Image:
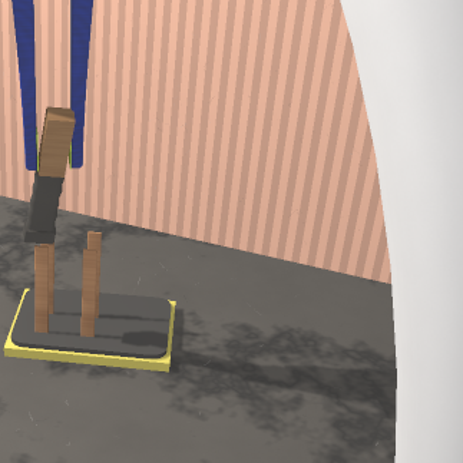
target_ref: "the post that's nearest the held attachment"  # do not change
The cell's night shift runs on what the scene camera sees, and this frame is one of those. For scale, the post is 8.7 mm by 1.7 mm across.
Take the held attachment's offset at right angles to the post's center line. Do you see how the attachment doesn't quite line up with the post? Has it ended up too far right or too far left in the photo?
It's ended up too far left.
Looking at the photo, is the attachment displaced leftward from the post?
Yes
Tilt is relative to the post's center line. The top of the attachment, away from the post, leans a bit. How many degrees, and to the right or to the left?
8° to the right
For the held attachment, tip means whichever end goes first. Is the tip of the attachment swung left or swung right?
It's swung left.
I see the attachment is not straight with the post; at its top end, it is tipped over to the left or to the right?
It is tipped to the right.
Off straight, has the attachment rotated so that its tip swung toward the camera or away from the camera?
Away from the camera
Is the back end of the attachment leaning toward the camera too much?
Yes
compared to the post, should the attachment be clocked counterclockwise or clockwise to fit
clockwise
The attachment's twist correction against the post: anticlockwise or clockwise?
The twist correction is clockwise.
